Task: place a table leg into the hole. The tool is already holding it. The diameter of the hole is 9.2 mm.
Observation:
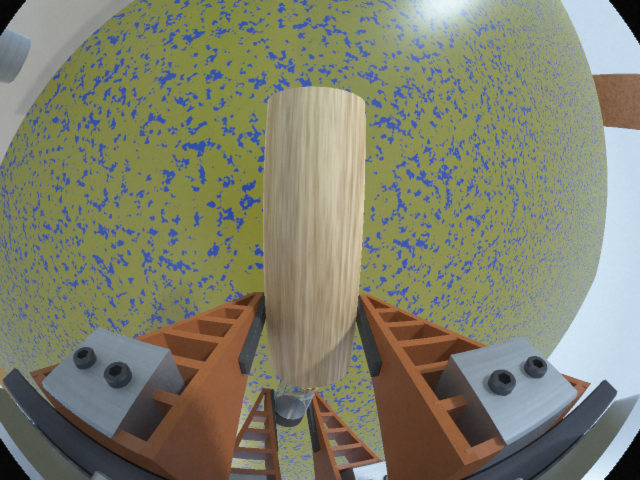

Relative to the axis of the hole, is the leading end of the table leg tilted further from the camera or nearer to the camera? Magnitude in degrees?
7° further
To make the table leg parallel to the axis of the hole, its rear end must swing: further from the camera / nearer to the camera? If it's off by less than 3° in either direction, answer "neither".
Further
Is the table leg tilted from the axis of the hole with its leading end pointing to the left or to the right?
Right
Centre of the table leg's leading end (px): (309, 383)
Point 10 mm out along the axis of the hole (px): (304, 370)
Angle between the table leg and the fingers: 90°
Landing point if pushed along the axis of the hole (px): (303, 398)
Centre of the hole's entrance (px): (297, 385)
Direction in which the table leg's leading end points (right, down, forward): [-0.03, 0.96, 0.26]
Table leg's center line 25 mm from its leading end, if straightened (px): (330, 332)
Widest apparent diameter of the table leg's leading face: 21 px
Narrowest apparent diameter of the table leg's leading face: 15 px
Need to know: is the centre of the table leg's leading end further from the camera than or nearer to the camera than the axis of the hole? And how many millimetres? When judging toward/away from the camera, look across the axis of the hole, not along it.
5.8 mm nearer
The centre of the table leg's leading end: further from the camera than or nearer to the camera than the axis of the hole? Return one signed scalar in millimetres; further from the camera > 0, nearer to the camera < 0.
-5.8
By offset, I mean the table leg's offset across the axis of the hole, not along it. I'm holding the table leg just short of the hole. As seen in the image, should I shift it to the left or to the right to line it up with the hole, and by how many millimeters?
To the left, 3.9 mm
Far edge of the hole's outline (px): (300, 379)
